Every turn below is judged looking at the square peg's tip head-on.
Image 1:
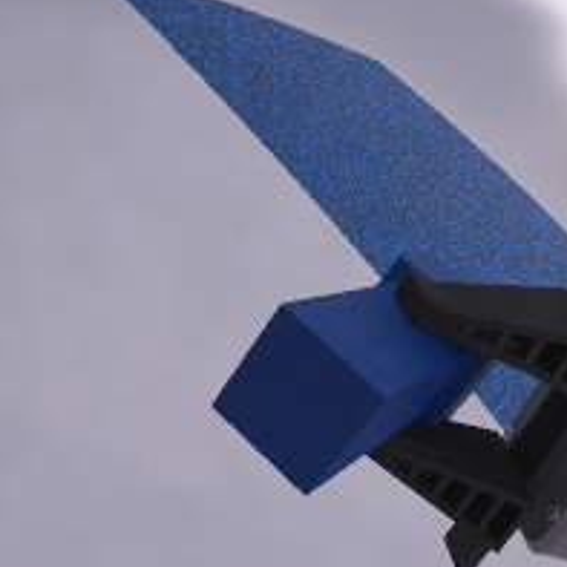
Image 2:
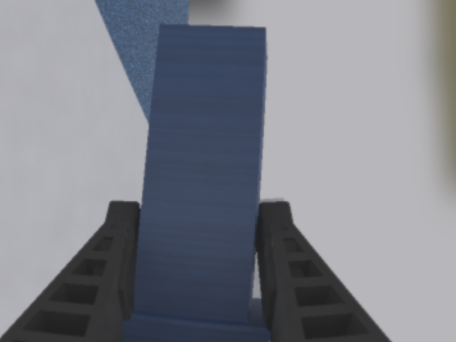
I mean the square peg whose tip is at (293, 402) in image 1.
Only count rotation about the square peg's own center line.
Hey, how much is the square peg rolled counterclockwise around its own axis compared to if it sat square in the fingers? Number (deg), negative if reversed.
-7
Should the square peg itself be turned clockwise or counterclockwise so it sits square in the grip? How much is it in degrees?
counterclockwise, 7°
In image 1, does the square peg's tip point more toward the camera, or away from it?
toward
